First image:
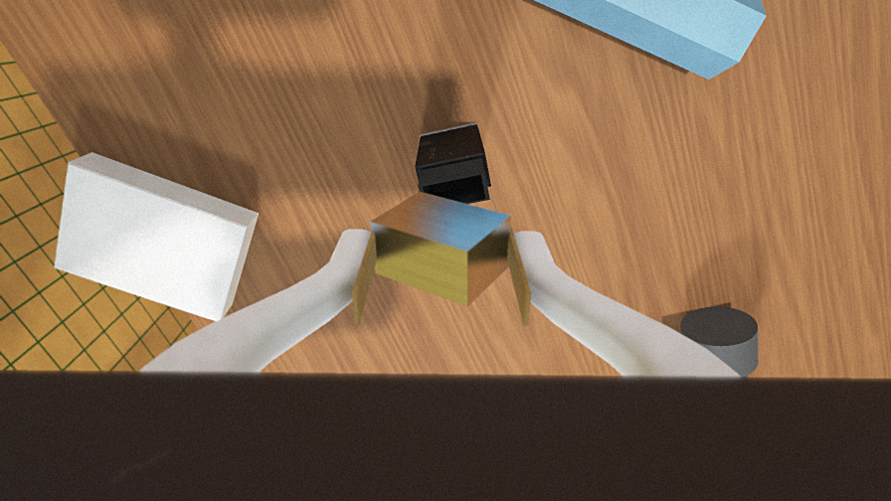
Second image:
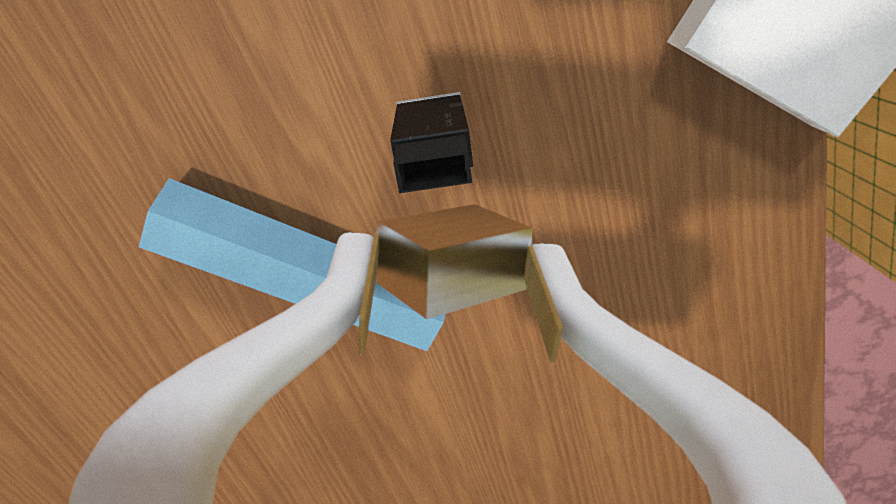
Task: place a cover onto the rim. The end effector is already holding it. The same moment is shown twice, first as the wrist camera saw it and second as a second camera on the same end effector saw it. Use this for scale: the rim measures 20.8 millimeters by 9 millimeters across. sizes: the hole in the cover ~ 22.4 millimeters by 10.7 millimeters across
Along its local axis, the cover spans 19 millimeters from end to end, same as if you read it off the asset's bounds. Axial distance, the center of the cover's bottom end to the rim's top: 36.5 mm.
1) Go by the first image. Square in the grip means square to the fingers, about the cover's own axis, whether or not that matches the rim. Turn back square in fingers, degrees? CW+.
+2°

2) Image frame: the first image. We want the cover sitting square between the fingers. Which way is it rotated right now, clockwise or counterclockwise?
Right now it's rotated counterclockwise, by 2°.

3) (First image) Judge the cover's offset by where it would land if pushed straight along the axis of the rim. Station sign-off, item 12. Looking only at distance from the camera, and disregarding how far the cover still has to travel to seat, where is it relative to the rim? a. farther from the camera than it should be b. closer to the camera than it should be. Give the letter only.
b

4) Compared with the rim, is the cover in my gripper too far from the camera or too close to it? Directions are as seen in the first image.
It's too close to the camera.

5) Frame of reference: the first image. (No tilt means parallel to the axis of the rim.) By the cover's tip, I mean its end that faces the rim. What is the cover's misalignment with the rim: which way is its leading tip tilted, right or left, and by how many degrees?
Right, 34 degrees

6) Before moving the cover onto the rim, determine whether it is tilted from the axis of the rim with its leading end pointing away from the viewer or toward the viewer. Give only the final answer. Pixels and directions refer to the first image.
toward

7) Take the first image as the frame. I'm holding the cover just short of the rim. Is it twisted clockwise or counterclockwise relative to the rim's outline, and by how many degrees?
Clockwise, 13 degrees.

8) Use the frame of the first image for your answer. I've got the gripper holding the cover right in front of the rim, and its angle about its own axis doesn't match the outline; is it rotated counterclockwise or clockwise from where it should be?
It's rotated 13° clockwise from where it should be.
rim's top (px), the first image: [454, 192]
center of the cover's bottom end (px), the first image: [463, 228]
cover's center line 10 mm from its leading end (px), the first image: [441, 245]
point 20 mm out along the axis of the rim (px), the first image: [455, 215]
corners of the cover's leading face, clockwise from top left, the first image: [420, 191], [511, 214], [509, 266], [422, 239]
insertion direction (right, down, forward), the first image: [0.00, -0.41, 0.91]
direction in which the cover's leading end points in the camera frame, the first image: [0.55, -0.43, 0.71]
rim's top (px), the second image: [433, 173]
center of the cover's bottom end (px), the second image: [426, 241]
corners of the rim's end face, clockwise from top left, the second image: [393, 163], [468, 152], [472, 182], [399, 193]
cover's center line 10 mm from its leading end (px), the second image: [453, 256]
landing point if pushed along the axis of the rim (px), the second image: [426, 182]
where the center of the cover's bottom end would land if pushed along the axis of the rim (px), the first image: [460, 183]

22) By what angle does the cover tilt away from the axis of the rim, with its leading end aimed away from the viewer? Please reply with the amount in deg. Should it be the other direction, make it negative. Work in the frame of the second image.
4

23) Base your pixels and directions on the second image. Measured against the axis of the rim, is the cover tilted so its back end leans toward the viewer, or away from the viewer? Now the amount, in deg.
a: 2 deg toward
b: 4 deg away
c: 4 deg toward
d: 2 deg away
c

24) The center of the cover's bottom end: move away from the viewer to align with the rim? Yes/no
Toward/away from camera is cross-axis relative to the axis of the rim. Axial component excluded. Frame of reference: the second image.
no

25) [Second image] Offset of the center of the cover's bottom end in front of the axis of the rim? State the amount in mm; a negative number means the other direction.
-2.7
